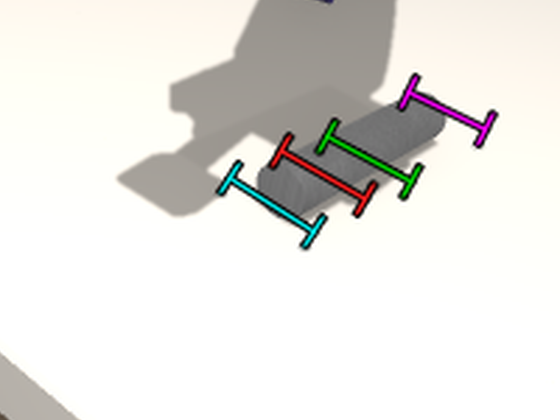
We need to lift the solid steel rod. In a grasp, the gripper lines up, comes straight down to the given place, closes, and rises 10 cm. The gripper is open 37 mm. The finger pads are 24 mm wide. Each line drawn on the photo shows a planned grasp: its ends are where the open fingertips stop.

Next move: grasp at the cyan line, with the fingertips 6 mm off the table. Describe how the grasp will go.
It's held firmly, and lifts cleanly.
